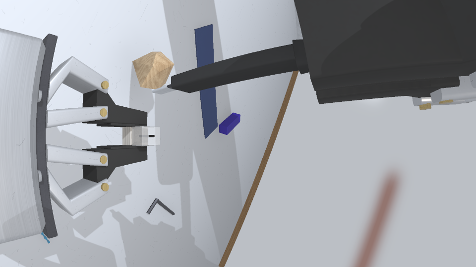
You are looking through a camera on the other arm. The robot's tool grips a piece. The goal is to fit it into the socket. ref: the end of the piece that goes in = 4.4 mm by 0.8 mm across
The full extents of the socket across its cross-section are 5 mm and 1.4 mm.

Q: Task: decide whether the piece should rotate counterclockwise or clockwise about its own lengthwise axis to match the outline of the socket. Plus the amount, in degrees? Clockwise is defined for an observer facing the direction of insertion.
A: Can't tell exactly from this view: somewhere between 18° clockwise and 17° counterclockwise. A closer look or another angle would help.

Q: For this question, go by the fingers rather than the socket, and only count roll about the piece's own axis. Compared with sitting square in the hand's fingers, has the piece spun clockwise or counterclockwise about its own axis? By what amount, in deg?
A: Can't tell exactly from this view: probably between 10° clockwise and 24° counterclockwise. I'd look again from closer, or from another side.

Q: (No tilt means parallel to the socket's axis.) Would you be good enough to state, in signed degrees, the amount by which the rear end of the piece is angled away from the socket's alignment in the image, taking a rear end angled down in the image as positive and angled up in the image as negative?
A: -5°

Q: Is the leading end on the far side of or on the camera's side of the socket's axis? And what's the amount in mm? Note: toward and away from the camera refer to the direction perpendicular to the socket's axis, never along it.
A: camera's side, 45 mm

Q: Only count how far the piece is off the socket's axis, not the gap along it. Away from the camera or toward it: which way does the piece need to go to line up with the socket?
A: away

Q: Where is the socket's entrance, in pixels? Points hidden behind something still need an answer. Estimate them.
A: (151,136)

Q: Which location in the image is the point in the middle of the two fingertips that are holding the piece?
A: (309,57)

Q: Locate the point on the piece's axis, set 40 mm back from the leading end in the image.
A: (284,59)

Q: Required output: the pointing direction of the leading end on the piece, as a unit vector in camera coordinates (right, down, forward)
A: [-0.90, 0.09, 0.41]

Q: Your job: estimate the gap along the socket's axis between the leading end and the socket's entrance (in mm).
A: 53 mm

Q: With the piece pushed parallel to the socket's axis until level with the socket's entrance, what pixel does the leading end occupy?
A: (86,107)

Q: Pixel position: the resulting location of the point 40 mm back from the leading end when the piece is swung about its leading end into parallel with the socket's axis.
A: (286,75)
